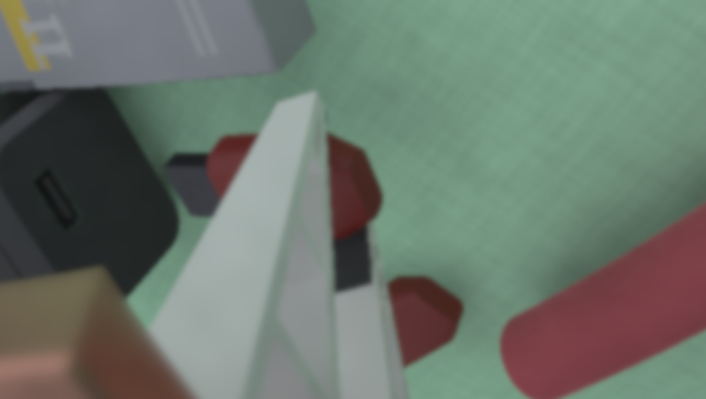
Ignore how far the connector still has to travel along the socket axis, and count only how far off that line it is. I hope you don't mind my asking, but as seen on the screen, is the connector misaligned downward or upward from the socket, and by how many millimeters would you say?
Upward, 1 mm
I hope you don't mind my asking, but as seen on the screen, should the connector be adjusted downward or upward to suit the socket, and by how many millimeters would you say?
Downward, 1 mm
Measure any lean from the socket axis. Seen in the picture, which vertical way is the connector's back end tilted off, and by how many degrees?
Down, 6°
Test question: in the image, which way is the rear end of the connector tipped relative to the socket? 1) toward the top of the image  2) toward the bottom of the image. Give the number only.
2
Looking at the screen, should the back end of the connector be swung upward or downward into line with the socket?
upward
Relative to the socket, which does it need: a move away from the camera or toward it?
toward
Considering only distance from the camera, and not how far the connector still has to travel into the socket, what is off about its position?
It is too far from the camera
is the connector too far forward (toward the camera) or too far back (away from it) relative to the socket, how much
too far back, 6 mm
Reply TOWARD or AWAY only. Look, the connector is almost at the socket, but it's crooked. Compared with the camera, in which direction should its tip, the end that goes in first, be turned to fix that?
AWAY
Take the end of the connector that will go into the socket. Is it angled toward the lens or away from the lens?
Toward the lens
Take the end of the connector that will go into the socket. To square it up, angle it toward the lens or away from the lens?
Away from the lens
